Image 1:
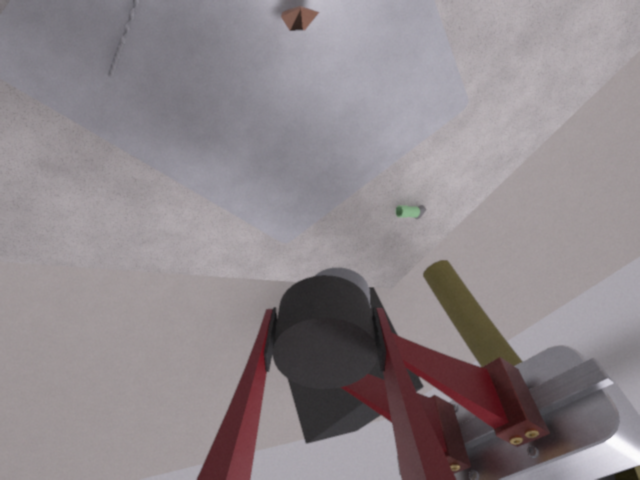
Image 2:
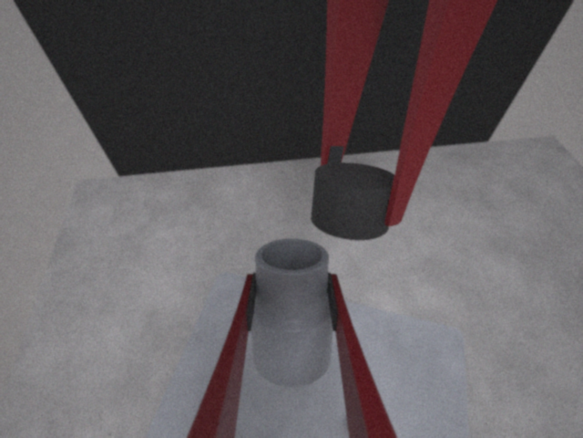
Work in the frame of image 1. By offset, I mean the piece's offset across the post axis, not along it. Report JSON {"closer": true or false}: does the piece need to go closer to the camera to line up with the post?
{"closer": false}
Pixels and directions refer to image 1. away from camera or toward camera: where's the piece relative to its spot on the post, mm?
toward camera, 32.9 mm
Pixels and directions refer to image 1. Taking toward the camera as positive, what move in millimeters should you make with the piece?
-32.9 mm
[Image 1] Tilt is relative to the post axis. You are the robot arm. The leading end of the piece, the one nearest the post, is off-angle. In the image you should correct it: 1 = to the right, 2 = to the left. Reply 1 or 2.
1
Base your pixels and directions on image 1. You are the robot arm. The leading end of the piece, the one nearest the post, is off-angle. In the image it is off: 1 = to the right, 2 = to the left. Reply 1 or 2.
2
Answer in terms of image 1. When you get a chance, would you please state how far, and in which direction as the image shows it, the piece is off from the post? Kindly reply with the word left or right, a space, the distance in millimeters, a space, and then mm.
left 5.3 mm
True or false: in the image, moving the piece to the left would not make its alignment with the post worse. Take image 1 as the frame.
False
